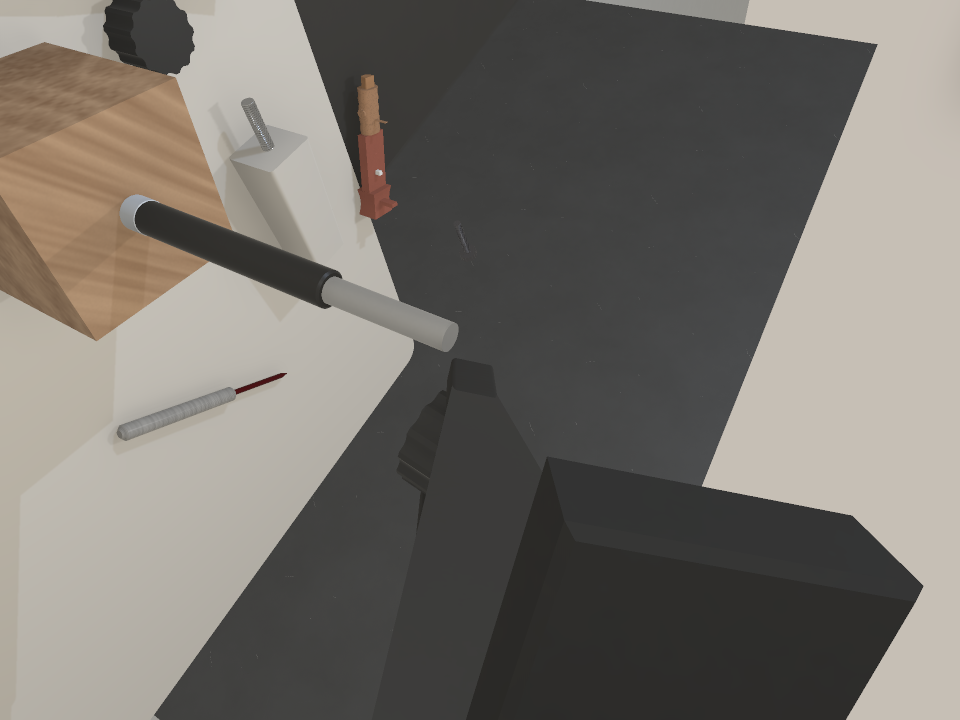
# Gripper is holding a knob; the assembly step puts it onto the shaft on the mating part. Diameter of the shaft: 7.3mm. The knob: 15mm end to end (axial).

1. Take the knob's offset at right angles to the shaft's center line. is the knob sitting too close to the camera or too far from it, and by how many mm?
too far from the camera, 8.1 mm
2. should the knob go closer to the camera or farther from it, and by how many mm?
closer to the camera, 8.1 mm
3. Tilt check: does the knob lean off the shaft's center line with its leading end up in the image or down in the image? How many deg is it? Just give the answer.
7° up
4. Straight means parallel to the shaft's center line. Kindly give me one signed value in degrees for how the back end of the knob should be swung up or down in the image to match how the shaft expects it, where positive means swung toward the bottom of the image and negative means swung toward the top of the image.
-7°
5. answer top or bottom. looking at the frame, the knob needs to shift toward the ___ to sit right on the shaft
top
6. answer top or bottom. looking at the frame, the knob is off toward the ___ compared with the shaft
bottom
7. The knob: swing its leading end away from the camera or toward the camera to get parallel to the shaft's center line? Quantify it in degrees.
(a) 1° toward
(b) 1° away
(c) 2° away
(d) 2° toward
c
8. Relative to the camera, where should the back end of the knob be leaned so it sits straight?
Toward the camera
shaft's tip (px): [450, 337]
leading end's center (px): [431, 432]
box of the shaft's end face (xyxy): [441, 322, 458, 352]
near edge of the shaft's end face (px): [444, 333]
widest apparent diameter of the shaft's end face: 31 px
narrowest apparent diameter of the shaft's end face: 13 px
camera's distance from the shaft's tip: 14.5 cm
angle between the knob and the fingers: 59°
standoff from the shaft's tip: 1.7 mm
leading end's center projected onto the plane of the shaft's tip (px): [425, 429]
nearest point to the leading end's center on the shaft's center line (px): [456, 340]
